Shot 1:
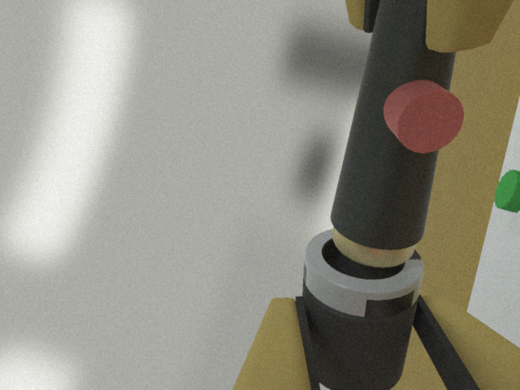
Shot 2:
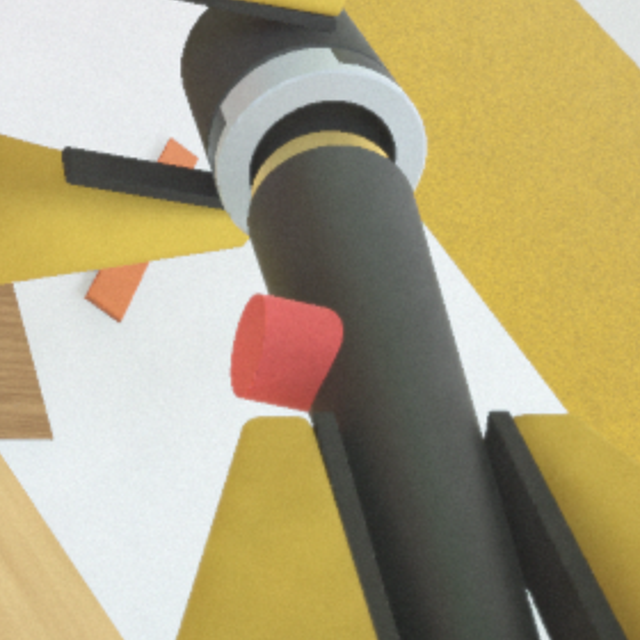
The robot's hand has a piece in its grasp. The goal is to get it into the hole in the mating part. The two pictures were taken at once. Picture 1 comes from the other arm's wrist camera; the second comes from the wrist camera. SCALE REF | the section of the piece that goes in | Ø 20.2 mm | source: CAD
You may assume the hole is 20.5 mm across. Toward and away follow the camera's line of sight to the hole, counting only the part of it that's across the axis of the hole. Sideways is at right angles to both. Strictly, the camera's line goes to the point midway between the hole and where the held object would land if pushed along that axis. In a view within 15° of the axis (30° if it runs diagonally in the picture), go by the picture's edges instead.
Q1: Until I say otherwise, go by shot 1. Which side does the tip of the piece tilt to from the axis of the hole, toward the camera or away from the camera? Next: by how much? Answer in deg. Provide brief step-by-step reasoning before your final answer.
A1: Tip at (371, 242)
30 mm back along its center line: (394, 131)
If it were straight, that would be at (387, 127)
The difference has a component of 2.9 px toward the camera
At about 1.17 px/mm, that's 2.9 / 1.17 = 2.5 mm
Its tail end leans asin(2.5 / 30) = 5° that way, so its tip points away from the camera
So: away, 5°
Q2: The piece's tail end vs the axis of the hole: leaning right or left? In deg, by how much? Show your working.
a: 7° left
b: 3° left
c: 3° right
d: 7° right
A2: Tip at (371, 242)
30 mm back along its center line: (394, 131)
If it were straight, that would be at (387, 127)
The difference has a component of 7.7 px right
At about 4.77 px/mm, that's 7.7 / 4.77 = 1.6 mm
Its tail end leans asin(1.6 / 30) = 3° that way, so its tip points left
So: c
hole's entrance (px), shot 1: (362, 254)
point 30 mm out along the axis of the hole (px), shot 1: (376, 143)
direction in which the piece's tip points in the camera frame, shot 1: [-0.02, 0.86, 0.51]
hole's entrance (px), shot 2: (322, 166)
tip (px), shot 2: (323, 192)
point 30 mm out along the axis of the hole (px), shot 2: (389, 297)
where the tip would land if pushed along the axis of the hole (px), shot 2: (315, 177)
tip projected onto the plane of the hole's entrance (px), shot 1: (370, 255)
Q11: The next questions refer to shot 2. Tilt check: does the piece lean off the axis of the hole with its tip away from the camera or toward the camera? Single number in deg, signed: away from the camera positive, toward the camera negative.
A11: 3
